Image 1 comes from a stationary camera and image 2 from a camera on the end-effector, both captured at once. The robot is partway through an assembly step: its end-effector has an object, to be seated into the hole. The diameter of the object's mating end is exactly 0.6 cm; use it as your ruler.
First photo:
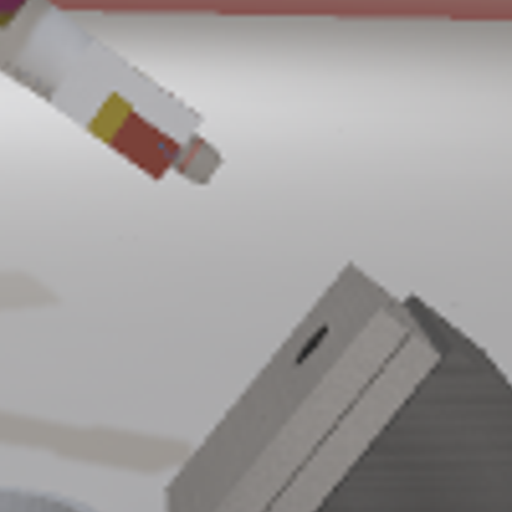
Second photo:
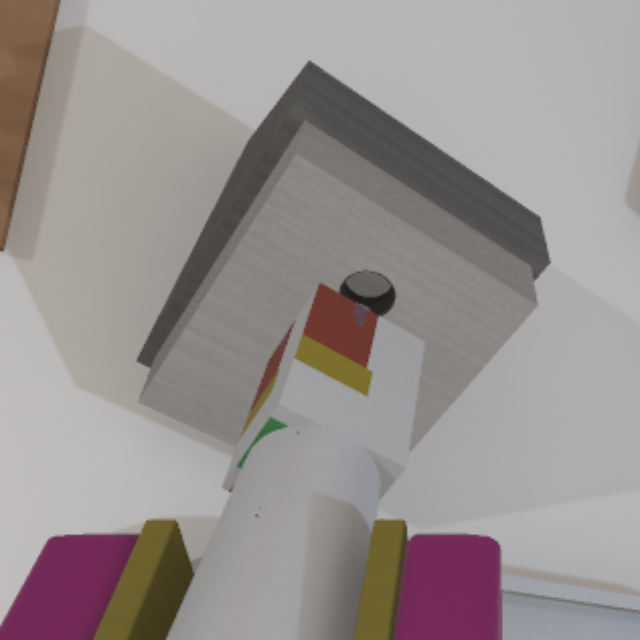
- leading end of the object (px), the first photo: (213, 172)
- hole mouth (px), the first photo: (311, 345)
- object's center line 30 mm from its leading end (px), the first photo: (41, 48)
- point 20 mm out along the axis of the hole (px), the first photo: (202, 261)
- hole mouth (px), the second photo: (367, 295)
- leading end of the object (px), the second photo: (354, 319)
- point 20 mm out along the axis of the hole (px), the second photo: (360, 383)
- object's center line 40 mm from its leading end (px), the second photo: (275, 622)
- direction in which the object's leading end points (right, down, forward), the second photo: [0.00, -0.62, 0.78]
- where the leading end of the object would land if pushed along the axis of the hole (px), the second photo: (365, 209)
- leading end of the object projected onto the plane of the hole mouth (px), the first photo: (351, 281)
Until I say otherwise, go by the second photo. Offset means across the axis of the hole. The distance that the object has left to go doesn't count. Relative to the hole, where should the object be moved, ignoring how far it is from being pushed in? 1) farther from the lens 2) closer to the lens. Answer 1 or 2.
1
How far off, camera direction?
12 mm too close to the camera.
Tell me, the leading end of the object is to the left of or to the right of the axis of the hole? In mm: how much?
left, 1 mm
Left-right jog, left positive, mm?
-1 mm
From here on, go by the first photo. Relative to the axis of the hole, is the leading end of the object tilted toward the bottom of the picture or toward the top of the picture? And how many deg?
up, 2°
